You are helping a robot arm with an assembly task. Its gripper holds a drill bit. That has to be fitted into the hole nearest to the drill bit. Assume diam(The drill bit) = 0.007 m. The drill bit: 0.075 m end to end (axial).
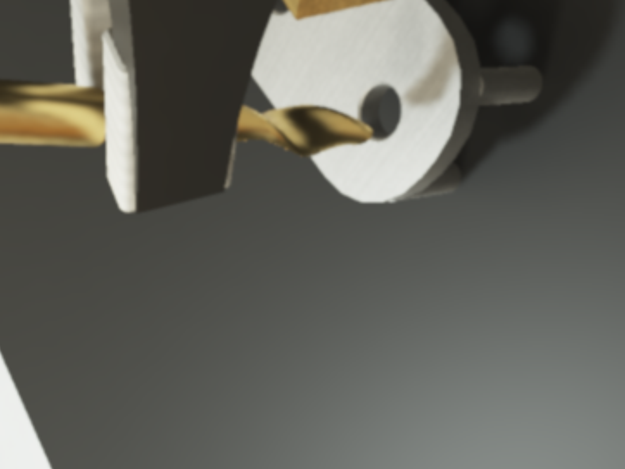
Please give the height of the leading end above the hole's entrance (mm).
8.5
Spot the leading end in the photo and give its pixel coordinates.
(355, 134)
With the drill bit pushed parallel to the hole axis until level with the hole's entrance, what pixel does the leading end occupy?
(394, 130)
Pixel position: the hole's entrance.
(378, 111)
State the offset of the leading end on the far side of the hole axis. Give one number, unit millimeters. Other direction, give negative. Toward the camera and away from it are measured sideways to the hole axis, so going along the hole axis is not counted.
-3.0
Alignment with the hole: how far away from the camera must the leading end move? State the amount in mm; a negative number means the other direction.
3.0
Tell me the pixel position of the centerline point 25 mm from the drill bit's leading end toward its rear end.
(209, 124)
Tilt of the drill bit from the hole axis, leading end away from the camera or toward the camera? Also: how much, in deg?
5 deg toward
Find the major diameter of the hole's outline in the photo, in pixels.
55
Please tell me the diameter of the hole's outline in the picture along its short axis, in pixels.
41
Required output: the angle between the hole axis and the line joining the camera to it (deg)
41
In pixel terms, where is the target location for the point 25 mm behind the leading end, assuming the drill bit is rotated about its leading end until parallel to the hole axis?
(220, 146)
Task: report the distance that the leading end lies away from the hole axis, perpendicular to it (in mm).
4.1
